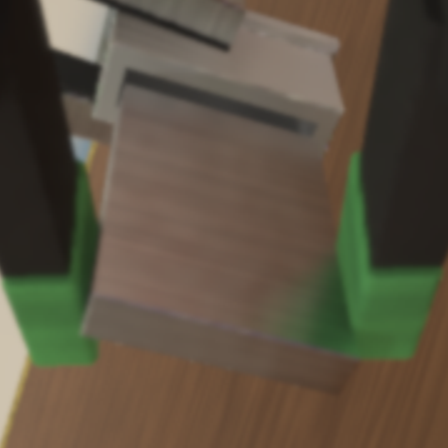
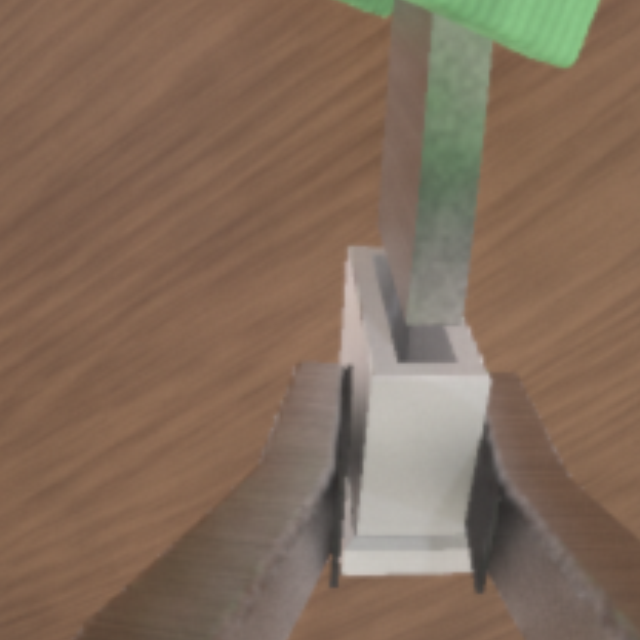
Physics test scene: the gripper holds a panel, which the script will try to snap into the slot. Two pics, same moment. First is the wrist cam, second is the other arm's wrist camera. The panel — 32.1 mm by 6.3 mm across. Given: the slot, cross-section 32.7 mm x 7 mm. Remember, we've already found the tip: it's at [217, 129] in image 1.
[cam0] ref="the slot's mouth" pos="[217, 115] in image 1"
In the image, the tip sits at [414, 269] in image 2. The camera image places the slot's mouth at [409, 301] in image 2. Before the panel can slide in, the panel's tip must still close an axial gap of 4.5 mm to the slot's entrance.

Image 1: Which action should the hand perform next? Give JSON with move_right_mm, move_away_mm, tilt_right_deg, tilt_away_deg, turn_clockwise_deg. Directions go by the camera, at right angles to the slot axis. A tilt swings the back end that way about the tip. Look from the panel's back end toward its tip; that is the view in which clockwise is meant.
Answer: {"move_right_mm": 0.1, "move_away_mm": -0.2, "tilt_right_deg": 0, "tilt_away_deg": 0, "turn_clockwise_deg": 0}
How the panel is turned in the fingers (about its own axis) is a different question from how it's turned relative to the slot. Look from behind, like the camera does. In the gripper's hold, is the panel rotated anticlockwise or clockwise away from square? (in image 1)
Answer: It's rotated clockwise by 19 degrees.
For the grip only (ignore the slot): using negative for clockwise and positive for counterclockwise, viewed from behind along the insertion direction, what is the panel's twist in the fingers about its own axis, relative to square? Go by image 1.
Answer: -19°
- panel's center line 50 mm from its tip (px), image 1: [221, 322]
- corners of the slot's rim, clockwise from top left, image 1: [125, 67], [318, 123], [303, 160], [115, 106]
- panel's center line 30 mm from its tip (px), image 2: [434, 35]
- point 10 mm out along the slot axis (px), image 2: [415, 229]
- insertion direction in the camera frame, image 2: [-0.05, 0.96, 0.27]
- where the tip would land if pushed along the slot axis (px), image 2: [410, 301]
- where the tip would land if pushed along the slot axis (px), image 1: [217, 116]
